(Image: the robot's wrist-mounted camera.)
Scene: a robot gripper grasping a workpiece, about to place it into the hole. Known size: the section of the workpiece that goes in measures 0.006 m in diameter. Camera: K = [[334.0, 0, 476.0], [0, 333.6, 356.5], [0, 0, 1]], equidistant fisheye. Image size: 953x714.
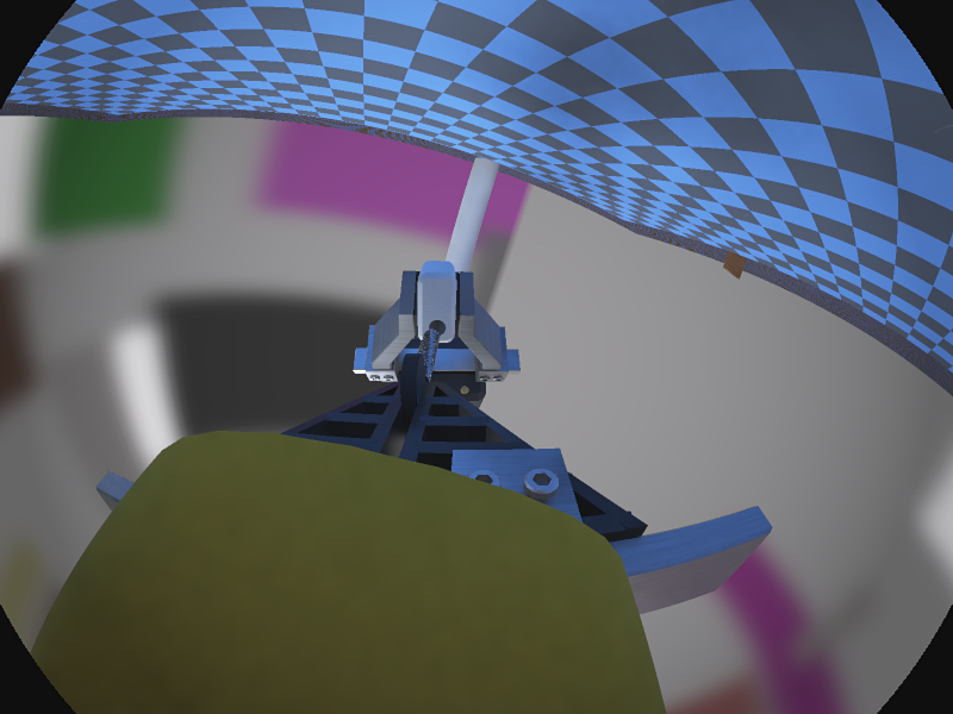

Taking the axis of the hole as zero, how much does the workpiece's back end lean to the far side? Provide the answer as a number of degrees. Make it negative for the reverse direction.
-0.9

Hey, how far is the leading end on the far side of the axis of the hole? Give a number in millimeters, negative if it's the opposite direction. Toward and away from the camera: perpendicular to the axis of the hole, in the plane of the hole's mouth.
0

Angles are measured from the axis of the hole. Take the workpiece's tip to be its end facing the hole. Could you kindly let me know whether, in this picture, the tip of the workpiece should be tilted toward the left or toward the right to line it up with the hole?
The tip should be tilted toward the left.

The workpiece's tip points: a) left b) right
b

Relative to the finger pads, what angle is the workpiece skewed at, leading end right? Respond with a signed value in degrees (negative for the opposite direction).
0.0
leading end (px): (431, 336)
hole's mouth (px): (437, 328)
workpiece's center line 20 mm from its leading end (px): (424, 362)
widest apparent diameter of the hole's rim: 17 px
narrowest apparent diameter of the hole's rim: 16 px
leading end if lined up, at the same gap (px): (437, 337)
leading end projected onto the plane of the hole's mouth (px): (432, 327)
